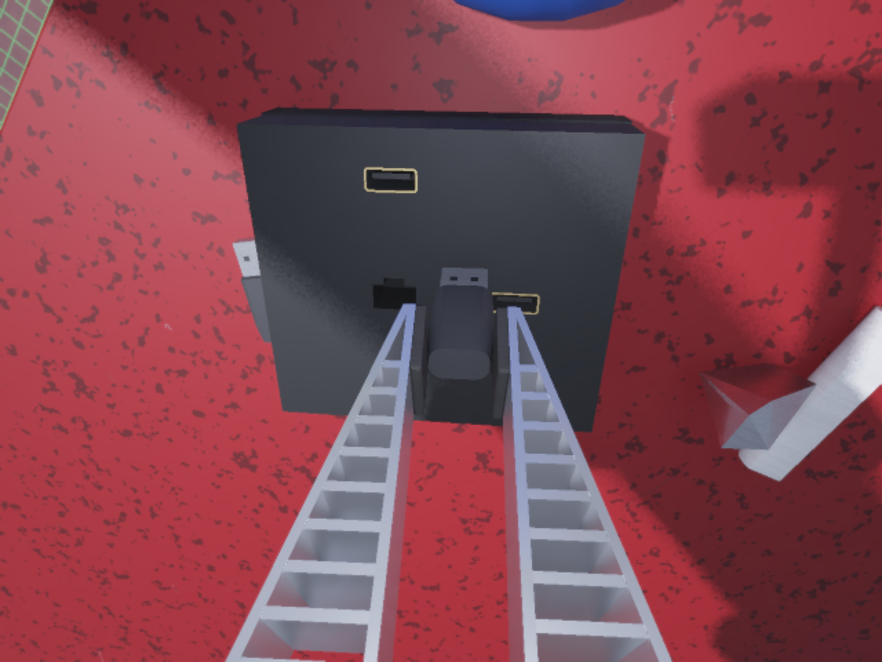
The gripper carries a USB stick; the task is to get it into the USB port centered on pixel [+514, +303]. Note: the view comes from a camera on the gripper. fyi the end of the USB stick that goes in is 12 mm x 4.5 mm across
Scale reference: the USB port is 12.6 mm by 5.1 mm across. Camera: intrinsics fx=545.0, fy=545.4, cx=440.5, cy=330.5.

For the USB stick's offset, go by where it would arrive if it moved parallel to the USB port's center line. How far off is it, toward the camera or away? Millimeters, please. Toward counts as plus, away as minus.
+10 mm
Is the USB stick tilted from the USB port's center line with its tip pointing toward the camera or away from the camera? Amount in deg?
toward, 9°
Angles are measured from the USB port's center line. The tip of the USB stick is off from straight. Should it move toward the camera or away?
away
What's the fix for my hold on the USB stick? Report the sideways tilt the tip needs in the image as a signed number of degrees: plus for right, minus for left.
2°
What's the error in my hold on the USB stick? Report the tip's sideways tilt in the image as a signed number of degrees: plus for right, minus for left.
-2°
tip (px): x=464, y=274
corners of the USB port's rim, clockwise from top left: x=491, y=294, x=538, y=296, x=536, y=312, x=491, y=310
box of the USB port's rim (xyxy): [491, 294, 538, 312]
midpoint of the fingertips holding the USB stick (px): x=460, y=332
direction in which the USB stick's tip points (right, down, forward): [0.07, -0.61, 0.79]
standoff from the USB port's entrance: 3 mm
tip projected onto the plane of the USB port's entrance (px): x=465, y=269
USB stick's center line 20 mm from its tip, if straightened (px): x=459, y=308
